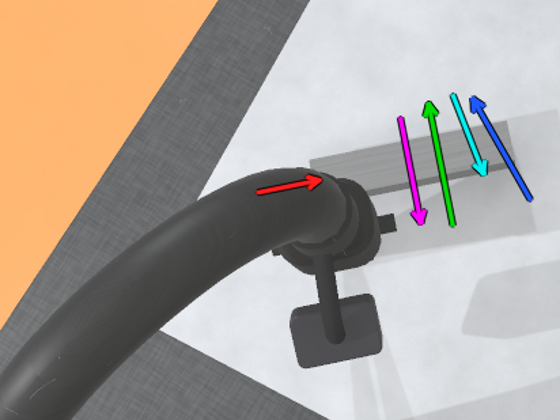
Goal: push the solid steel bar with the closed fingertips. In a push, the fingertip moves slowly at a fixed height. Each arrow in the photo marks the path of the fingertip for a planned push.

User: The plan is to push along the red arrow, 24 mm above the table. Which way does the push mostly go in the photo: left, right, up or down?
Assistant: right

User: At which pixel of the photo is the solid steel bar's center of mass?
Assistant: (413, 163)

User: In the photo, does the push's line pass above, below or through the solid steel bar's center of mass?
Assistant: Through it

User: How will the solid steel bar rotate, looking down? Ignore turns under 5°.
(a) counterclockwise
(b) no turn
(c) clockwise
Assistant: b
